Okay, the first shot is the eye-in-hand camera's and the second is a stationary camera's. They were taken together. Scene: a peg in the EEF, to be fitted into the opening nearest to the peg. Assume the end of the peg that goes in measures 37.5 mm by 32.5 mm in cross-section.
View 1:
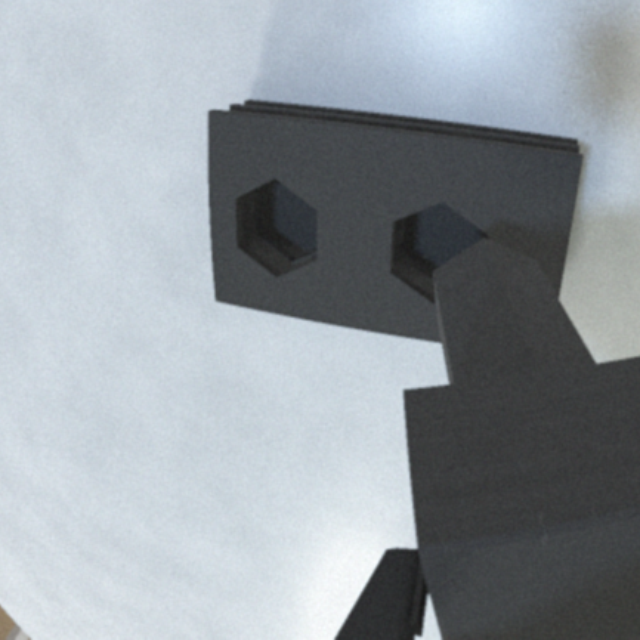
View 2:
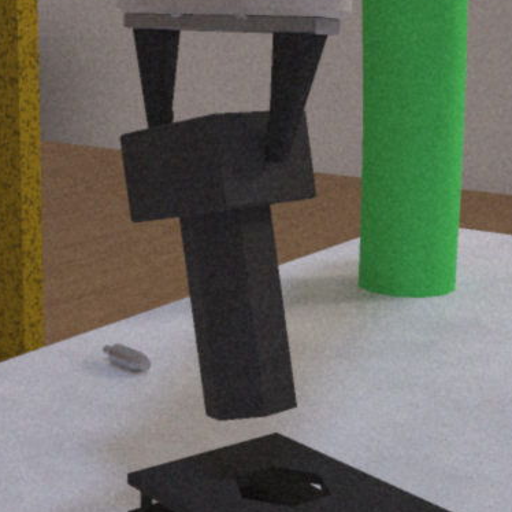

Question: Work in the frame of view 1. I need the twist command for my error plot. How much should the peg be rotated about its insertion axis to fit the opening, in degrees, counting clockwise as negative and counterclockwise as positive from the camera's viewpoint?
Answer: -9°
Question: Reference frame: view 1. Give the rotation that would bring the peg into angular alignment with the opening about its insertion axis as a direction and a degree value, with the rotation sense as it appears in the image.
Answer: clockwise 9 deg
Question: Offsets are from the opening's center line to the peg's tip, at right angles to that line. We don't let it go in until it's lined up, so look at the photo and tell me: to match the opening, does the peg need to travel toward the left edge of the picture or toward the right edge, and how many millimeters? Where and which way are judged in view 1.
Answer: Toward the left edge, 19.4 mm
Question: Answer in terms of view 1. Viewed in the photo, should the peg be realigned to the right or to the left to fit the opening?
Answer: Left
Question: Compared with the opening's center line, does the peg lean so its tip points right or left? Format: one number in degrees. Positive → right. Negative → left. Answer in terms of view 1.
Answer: -14
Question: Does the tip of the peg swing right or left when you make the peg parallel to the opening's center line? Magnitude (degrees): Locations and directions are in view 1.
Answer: right, 14 deg
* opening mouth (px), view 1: x=437, y=254
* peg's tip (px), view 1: x=486, y=292
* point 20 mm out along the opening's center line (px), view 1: x=427, y=277
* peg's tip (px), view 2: x=251, y=411
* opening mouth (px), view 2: x=282, y=485
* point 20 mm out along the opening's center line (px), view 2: x=283, y=437
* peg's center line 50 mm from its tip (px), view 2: x=234, y=287
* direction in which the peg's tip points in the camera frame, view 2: [0.14, 0.99, 0.03]
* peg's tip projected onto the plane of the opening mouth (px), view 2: x=249, y=469
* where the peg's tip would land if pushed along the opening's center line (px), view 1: x=492, y=262
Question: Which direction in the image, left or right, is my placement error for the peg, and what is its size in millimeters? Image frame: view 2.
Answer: Left, 12.9 mm
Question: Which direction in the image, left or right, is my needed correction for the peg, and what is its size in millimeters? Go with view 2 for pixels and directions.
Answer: Right, 12.9 mm
